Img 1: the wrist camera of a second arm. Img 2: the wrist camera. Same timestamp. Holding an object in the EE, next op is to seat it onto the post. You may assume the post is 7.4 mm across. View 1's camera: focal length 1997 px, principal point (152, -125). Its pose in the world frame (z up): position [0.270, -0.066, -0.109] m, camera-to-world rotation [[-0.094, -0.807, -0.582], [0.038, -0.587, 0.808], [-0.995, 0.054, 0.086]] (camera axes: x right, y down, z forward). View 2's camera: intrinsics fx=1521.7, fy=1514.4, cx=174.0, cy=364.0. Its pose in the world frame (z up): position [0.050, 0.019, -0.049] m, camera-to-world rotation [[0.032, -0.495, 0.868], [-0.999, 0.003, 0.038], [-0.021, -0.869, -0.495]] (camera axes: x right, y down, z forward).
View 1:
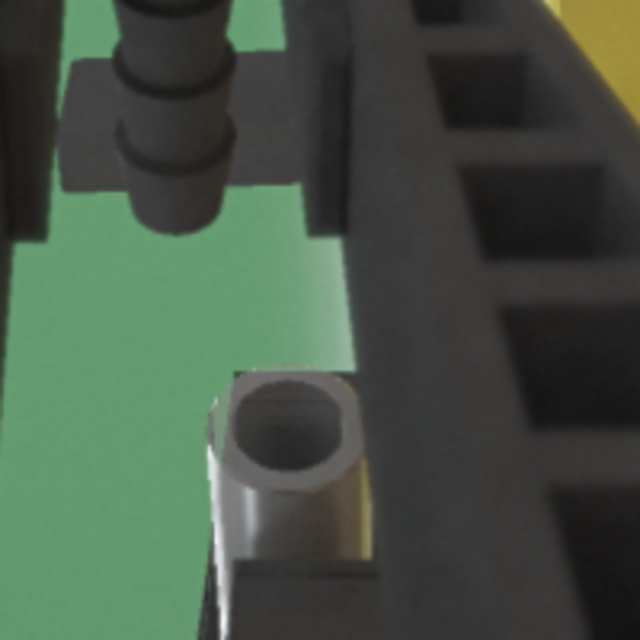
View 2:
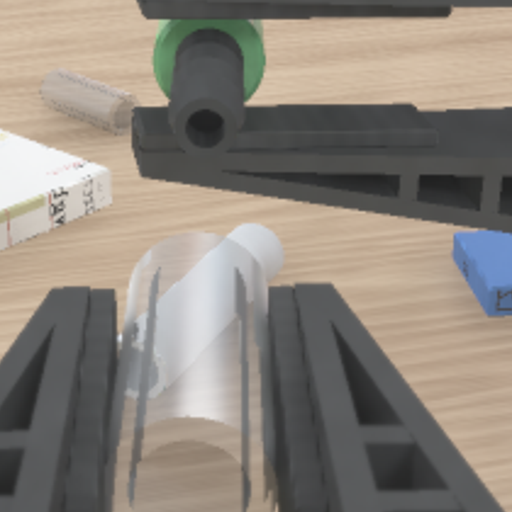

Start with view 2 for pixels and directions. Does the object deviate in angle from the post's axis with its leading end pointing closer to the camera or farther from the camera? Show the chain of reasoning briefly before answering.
If it were straight, the object would be seen about 23° from end-on
It's seen about 25° from end-on
Its tail end leans 25 - 23 = 2° farther from the camera, so its leading end points closer to the camera
Final answer: closer
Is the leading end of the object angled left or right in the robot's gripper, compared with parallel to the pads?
right
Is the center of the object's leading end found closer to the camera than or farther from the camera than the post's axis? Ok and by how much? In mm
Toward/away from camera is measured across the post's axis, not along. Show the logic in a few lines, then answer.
View 2: leading end at (198, 294), post at (205, 128)
View 1: leading end at (288, 424), post at (176, 202)
Let g be the gap along the axis, d the offset away from view 2's camera, and s the offset to the right in view 2
s ≈ 0.1 mm
In view 2 it looks 13.2 mm out along the axis: 0.29 g + 0.96 d = 13.2
In view 1 it looks 15.1 mm out along the axis: 0.7 g - 0.01 d + 0.71 s = 15.1
Solving: g = 21.6 mm, d = 7.2 mm
Final answer: 7.2 mm farther
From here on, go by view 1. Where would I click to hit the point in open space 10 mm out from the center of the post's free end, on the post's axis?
(178, 312)
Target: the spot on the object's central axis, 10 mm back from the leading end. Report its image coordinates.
(291, 515)
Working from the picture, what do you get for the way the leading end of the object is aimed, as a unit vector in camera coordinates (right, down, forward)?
[-0.06, -0.81, -0.59]
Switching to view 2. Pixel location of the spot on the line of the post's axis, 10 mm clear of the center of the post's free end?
(203, 162)
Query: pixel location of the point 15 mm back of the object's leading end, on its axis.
(194, 383)
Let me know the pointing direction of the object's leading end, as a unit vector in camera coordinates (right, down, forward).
[0.03, -0.47, 0.88]
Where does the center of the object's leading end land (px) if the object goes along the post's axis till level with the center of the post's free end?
(202, 205)
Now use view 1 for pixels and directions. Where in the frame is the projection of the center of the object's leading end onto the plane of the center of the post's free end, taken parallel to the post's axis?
(295, 199)
